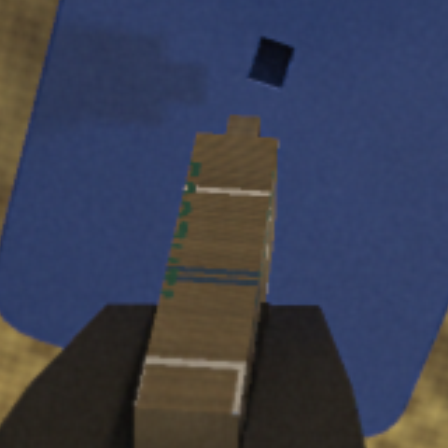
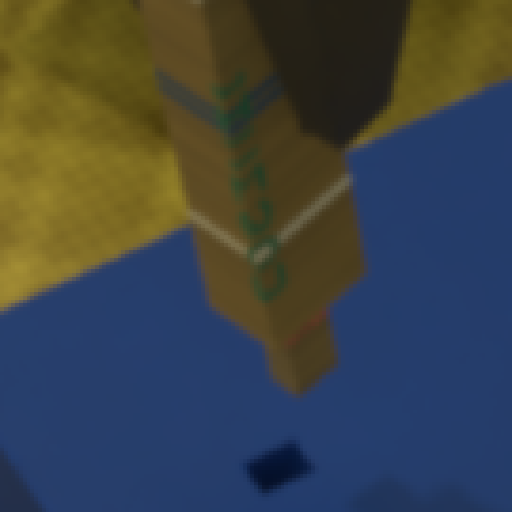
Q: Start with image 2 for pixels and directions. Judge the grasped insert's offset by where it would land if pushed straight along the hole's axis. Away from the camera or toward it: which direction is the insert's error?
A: Away from the camera.
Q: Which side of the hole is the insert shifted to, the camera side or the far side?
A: The far side, 1.0 mm.
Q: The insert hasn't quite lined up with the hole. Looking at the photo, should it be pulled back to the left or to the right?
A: It should be pulled back to the left.
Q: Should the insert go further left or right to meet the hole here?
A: left
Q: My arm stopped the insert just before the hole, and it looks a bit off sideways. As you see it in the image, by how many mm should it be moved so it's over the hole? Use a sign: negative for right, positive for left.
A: +2.1 mm
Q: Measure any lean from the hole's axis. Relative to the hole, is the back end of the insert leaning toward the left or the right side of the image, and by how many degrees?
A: Toward the left side, 7 degrees
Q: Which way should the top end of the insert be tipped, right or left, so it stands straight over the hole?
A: It should be tipped right.
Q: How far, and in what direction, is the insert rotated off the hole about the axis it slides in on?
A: 15 degrees counterclockwise
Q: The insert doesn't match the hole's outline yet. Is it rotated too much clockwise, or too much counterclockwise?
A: It's rotated too much counterclockwise.
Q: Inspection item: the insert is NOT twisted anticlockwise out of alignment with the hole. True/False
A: False
